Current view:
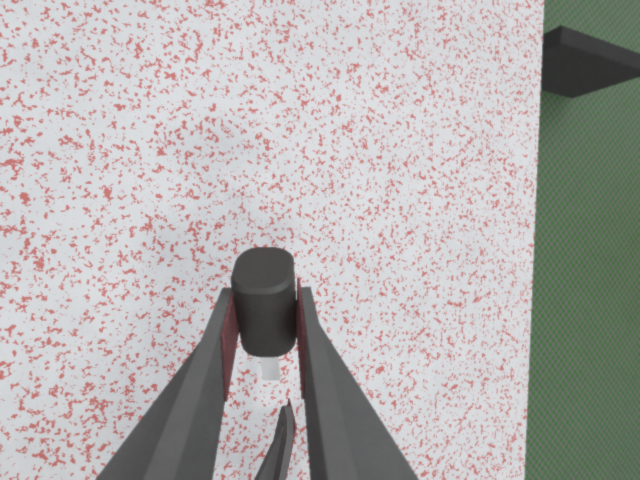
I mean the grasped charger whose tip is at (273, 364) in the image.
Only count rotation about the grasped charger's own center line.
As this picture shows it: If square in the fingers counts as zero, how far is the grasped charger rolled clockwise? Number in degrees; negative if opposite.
5.3
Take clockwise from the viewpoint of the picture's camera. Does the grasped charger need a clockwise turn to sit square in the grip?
No
